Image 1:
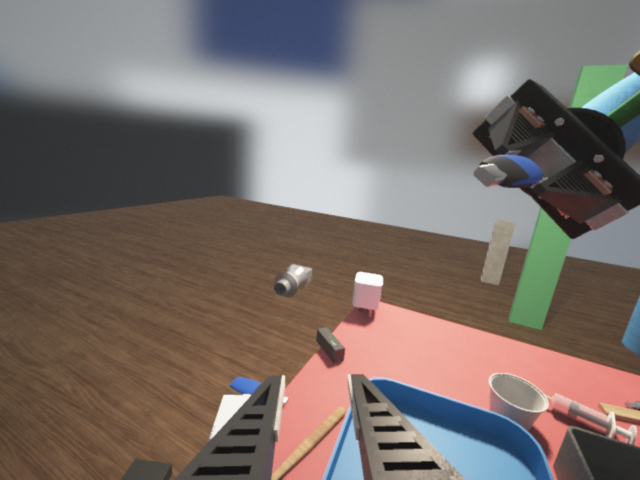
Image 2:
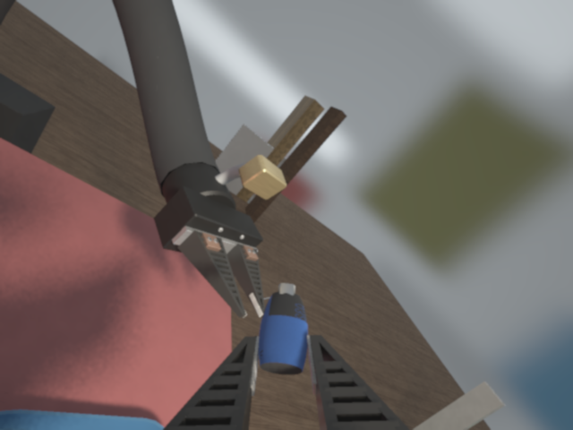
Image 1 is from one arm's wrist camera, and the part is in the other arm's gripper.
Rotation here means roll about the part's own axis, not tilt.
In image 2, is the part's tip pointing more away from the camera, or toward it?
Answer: away
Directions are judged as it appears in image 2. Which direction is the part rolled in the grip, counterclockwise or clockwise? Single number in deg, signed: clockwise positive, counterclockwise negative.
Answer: 7
